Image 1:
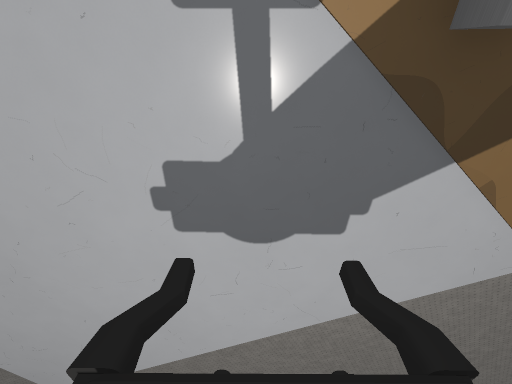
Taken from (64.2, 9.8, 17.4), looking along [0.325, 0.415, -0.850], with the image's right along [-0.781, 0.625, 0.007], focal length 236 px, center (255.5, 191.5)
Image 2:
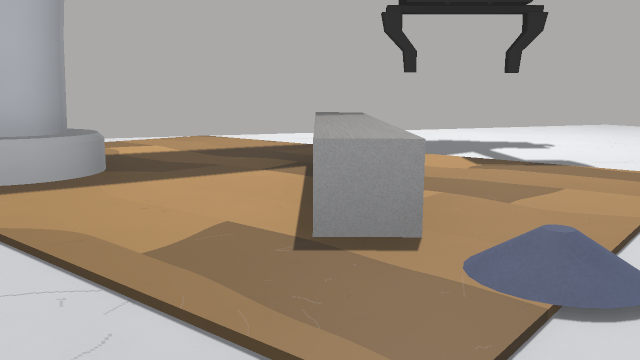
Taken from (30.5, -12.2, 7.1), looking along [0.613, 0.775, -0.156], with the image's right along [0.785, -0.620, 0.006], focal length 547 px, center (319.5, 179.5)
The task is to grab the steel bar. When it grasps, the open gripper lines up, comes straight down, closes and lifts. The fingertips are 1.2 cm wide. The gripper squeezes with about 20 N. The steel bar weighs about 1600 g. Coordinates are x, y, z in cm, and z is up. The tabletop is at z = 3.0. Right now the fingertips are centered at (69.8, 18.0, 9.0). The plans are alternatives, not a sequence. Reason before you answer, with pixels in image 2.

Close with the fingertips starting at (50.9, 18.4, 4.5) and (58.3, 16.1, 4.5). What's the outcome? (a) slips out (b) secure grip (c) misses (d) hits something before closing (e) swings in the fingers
Open fingertips: (275, 131) and (378, 129)
Their height above the table: 1.5 cm
Way in: clear.
The fingers overlap it by 1.3 cm from their tips.
They meet a corner or a slope.
That's too steep for friction to hold.
Answer: a

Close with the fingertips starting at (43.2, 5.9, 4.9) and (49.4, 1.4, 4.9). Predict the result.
Open fingertips: (287, 148) and (474, 149)
Their height above the table: 1.9 cm
Way in: clear.
The fingers overlap it by 1.0 cm from their tips.
Width at the pads: 3.1 cm
Once gripped, the pads press on it head-on.
Weight: about 1600 g
Center of mass: (347, 149), 4.2 cm horizontally from the middle of where it's gripped
That's more twist than the pads can resist.
Answer: It swings in the fingers, since they grip too far from its center of mass.
